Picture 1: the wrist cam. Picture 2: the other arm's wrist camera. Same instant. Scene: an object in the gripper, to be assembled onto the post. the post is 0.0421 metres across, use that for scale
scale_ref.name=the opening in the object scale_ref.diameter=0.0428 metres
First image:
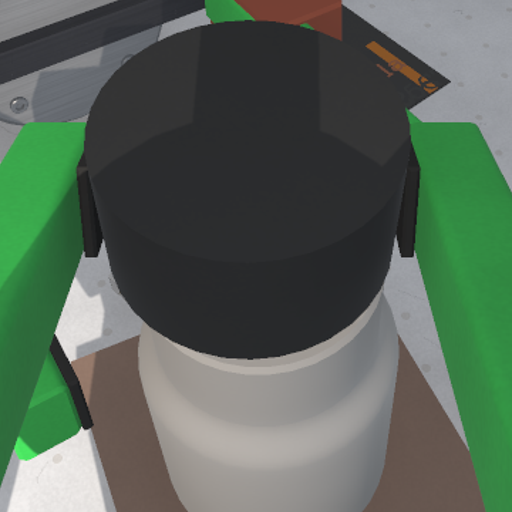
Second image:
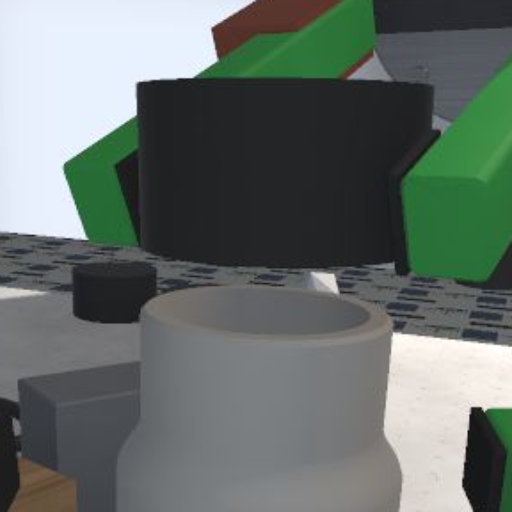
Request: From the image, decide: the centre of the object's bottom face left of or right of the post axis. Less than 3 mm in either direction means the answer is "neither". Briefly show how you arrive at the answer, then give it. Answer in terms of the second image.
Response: Leading end at (281, 247), post at (266, 309)
Gap along the axis ≈ 10.3 mm
Pushed straight on, it lands at (278, 308)
Its miss has a component of 11.5 px right
Scale that way ≈ 5.97 px/mm
Offset = 11.5 / 5.97 = 1.9 mm
Answer: neither
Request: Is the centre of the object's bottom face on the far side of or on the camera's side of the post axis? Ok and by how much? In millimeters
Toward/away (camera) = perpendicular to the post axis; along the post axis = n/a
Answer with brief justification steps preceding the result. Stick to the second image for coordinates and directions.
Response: The second image: leading end at (281, 247), post at (266, 309)
The first image: leading end at (250, 230), post at (261, 258)
Let g be the gap along the axis, d the offset away from the second image's camera, and s the offset to the right in the second image
s ≈ 1.9 mm
In the second image it looks 10.2 mm out along the axis: 0.98 g + 0.22 d = 10.2
In the first image it looks 4.5 mm out along the axis: 0.57 g - 0.74 d - 0.36 s = 4.5
Solving: g = 10.2 mm, d = 0.9 mm
Answer: 0.9 mm to the far side
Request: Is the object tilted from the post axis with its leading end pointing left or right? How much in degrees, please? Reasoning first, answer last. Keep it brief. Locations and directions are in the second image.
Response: Leading end at (281, 247)
20 mm back along its center line: (284, 118)
If it were straight, that would be at (288, 118)
The difference has a component of 4.1 px left
At about 6.39 px/mm, that's 4.1 / 6.39 = 0.6 mm
Its top leans asin(0.6 / 20) = 2° that way, so its leading end points right
Answer: 2° right
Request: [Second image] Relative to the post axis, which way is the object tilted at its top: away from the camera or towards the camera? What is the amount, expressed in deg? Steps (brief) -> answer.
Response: If it were straight, the object would be seen about 82° from end-on
It's seen about 83° from end-on
Its top leans 83 - 82 = 1° away from the camera, so its leading end points towards the camera
Answer: 1° away
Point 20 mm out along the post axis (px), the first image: (255, 184)
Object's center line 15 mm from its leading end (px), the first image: (249, 170)
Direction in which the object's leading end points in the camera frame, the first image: [0.00, 0.69, 0.73]
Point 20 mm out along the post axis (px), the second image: (272, 186)
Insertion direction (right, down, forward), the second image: [-0.04, 0.95, 0.32]
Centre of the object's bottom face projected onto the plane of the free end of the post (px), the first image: (253, 266)
